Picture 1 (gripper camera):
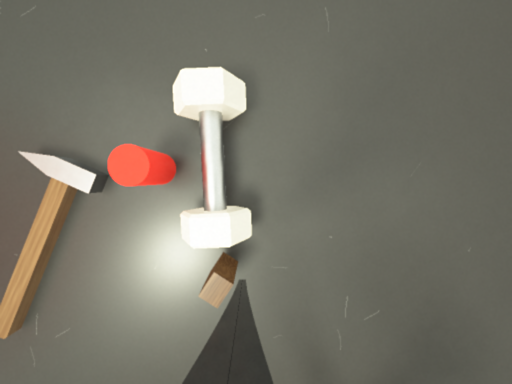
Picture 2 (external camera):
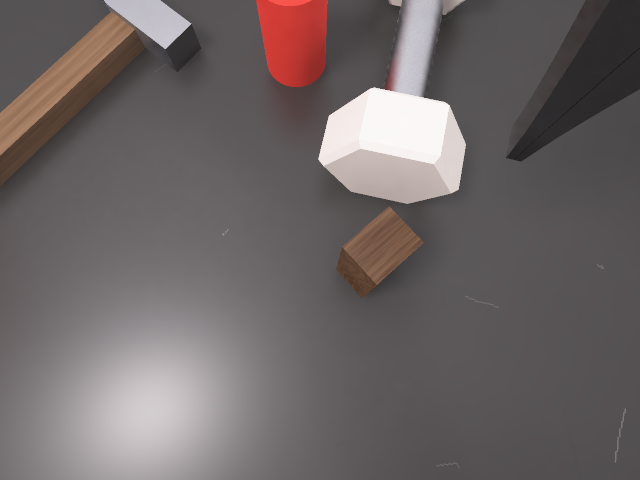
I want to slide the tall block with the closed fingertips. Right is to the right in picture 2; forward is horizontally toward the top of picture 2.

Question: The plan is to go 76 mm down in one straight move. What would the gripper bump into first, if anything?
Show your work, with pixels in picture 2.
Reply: Path of the gripper's tip: (513, 146) to (445, 213)
Height above the table: 114 mm to 38 mm
Nothing is in the way.
Answer: Nothing
